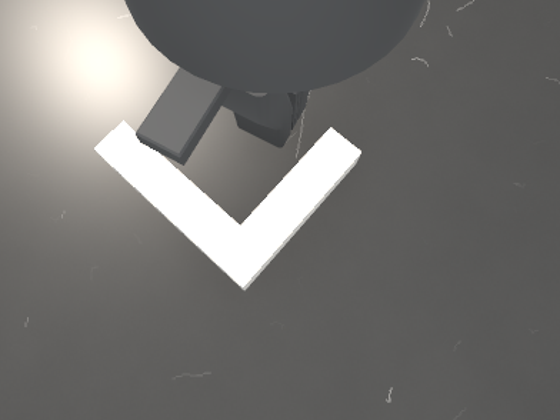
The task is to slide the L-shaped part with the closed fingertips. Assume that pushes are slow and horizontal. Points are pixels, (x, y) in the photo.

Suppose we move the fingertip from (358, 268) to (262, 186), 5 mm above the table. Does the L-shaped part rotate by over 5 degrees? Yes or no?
Yes
